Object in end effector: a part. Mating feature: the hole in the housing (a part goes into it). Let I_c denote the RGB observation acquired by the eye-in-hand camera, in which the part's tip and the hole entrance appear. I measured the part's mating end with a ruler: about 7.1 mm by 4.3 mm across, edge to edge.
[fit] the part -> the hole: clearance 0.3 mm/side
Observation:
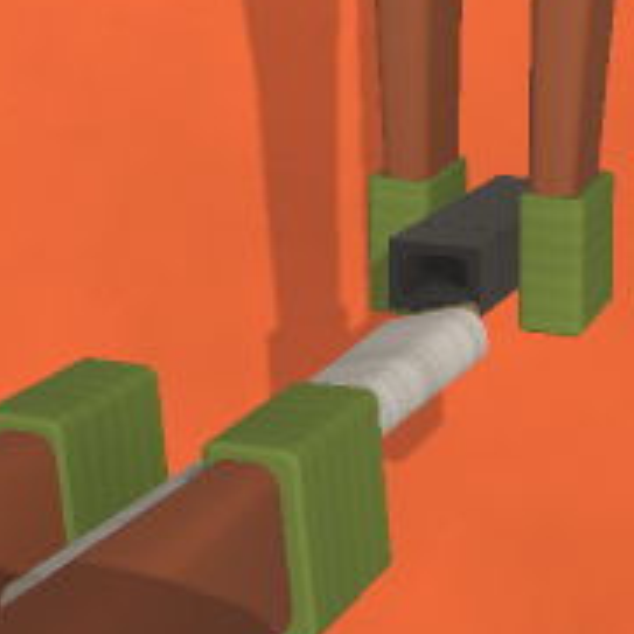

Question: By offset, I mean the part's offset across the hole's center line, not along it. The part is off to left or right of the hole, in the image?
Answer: Right
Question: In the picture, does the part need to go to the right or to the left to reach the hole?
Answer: It needs to go to the left.
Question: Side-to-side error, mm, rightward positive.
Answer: 2.3 mm
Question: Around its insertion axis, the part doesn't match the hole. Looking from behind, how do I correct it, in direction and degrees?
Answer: Clockwise by 16°
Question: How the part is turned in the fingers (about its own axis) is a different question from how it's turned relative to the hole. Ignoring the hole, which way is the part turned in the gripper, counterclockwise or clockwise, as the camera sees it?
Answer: It's turned counterclockwise in the gripper.
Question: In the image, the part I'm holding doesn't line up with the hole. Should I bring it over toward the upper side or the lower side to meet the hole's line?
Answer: upper
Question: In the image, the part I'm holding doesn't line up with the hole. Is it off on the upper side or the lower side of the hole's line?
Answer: lower
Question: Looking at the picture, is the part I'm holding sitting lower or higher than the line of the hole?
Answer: lower
